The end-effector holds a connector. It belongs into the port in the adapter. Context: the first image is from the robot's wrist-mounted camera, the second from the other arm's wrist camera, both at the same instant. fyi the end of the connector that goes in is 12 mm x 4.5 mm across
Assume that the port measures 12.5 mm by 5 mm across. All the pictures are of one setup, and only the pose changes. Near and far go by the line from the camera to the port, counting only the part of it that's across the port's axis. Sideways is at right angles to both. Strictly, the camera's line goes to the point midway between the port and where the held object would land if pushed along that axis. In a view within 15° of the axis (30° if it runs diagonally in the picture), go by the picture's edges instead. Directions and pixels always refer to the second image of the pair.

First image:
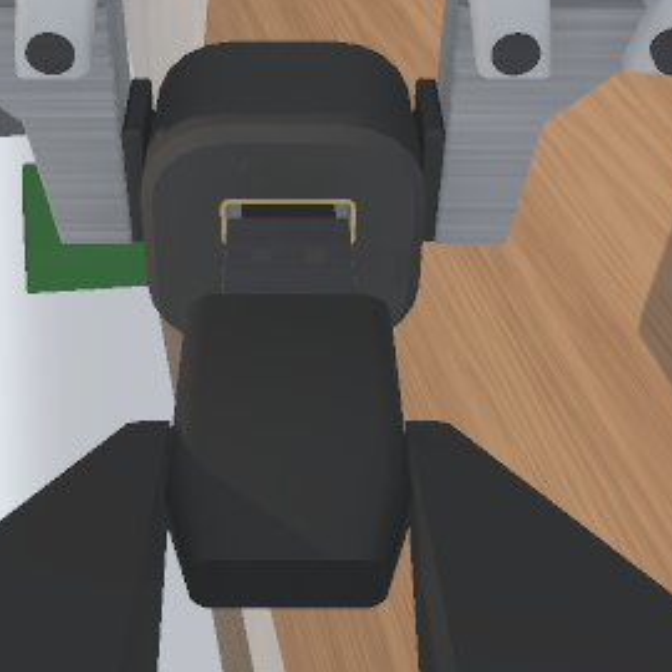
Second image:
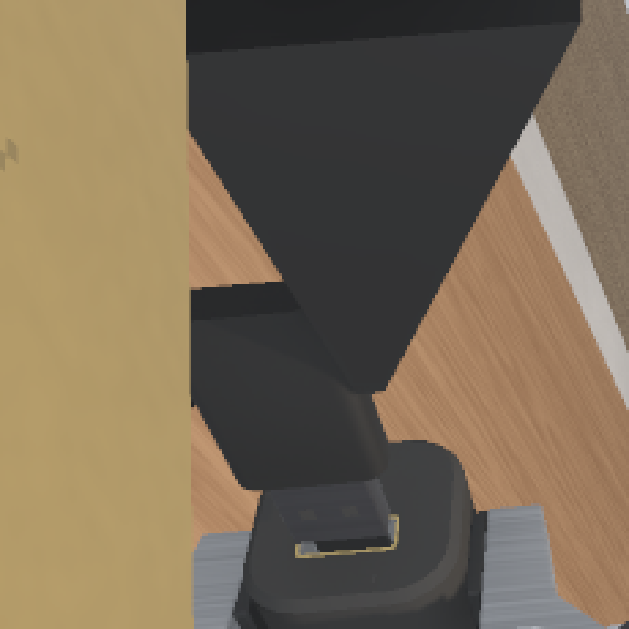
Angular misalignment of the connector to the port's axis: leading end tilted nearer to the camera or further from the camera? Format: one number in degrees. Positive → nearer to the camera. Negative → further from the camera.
0

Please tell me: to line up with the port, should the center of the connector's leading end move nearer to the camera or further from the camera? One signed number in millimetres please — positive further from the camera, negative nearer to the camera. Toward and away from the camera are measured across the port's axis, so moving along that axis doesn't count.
0.0

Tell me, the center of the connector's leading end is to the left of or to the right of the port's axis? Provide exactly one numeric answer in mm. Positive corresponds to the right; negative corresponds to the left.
0.0
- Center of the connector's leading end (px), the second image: (343, 527)
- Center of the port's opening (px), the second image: (347, 536)
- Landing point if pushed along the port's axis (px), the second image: (347, 536)

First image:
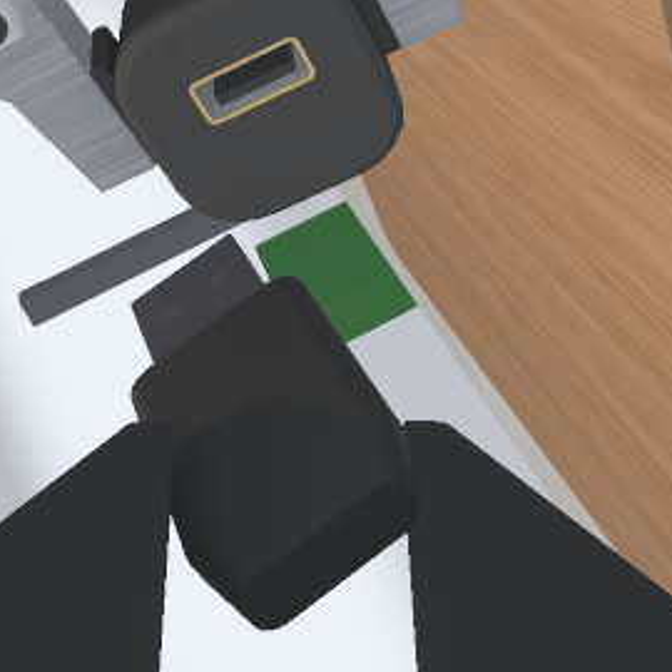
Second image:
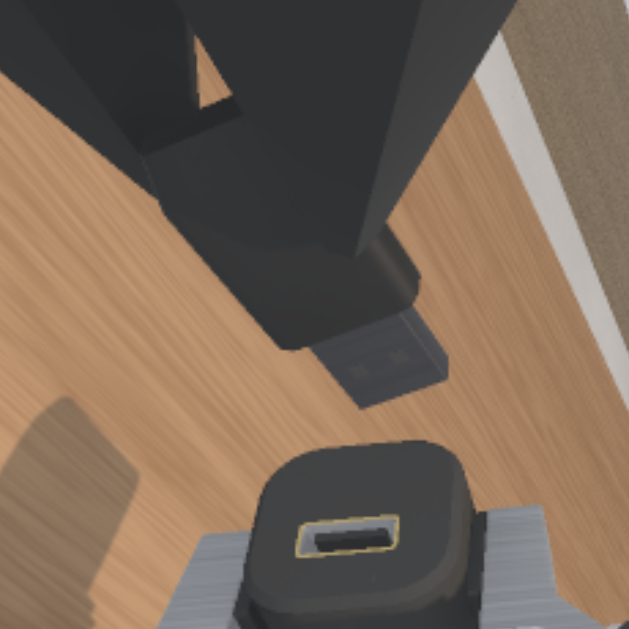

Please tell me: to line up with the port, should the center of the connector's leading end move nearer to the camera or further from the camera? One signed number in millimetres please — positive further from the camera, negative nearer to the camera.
-2.5

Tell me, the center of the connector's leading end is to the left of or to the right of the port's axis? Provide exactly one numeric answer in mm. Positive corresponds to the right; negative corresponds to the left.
13.5
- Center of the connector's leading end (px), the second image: (405, 383)
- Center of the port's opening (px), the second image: (347, 536)
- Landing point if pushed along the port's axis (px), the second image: (439, 488)

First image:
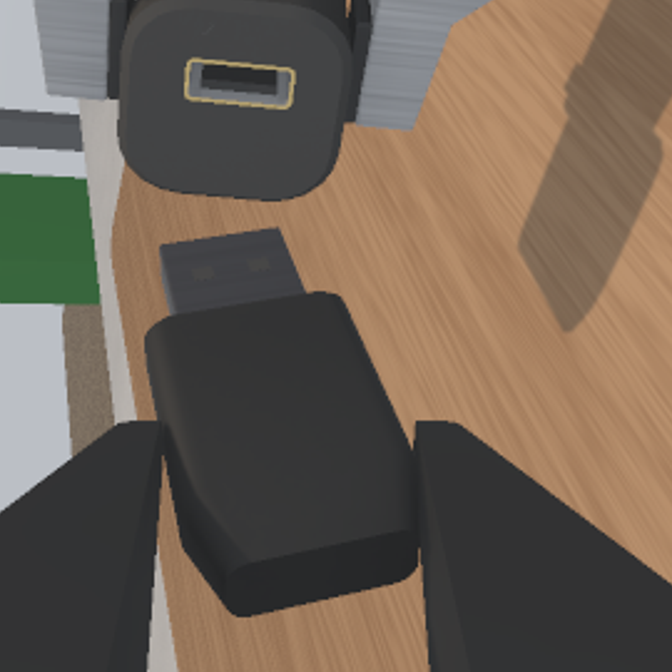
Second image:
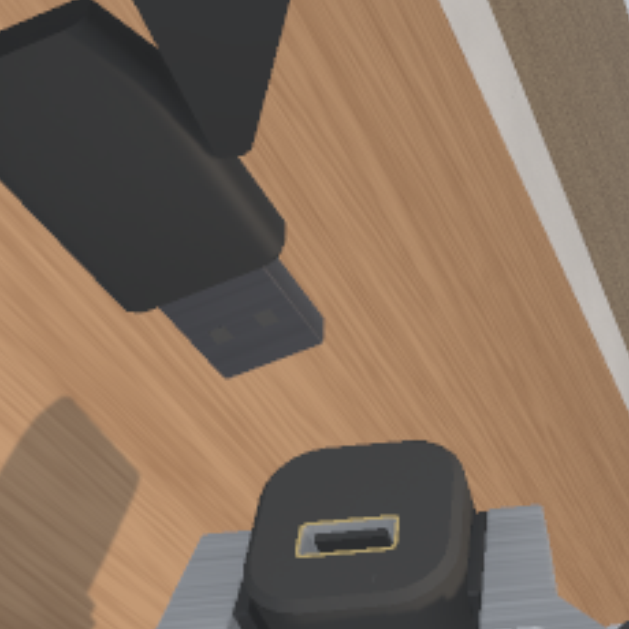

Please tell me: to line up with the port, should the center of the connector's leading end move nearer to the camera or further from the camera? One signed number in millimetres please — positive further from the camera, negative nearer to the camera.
-1.1

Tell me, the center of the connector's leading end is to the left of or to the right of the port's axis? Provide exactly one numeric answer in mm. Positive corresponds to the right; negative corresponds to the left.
1.2
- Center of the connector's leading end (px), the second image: (275, 349)
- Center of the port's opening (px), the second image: (347, 536)
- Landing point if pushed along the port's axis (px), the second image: (354, 527)

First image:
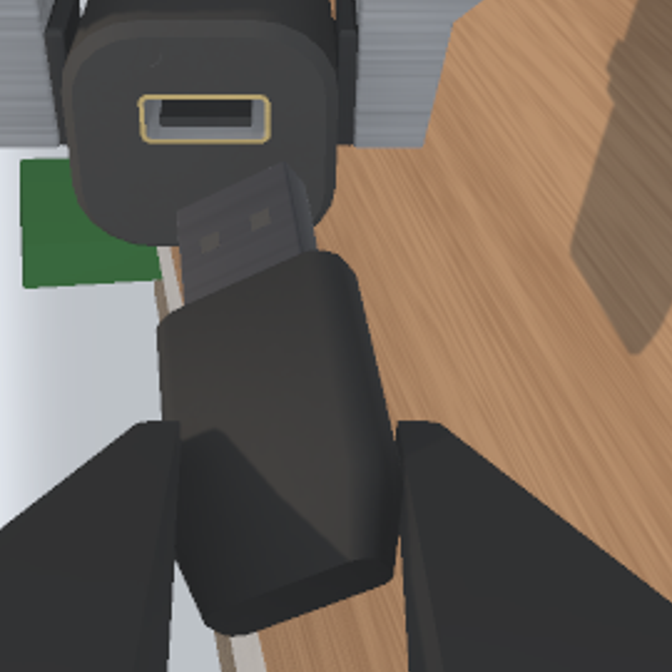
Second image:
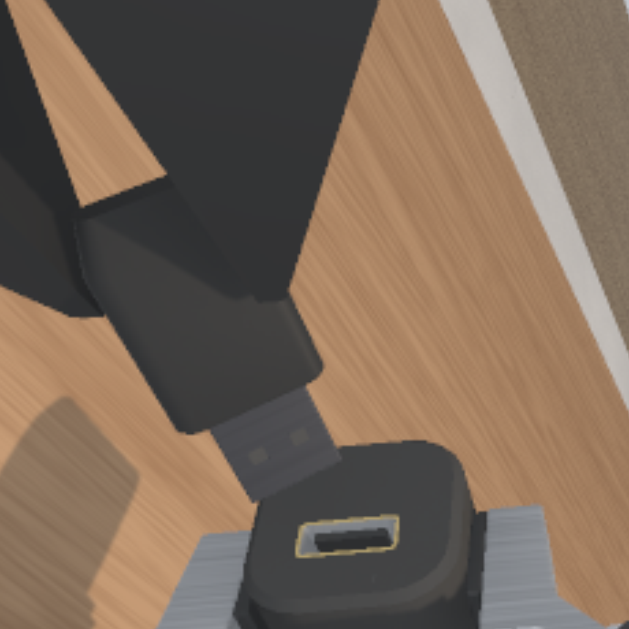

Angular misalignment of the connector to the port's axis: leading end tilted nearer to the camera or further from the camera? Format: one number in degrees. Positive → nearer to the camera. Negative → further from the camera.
14

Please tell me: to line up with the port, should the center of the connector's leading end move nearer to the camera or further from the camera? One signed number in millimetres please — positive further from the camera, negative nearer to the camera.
-3.5

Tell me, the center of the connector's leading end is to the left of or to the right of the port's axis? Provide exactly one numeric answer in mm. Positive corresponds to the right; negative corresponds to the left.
-2.8
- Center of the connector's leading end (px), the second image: (294, 475)
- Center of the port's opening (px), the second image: (347, 536)
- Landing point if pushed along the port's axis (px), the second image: (319, 527)
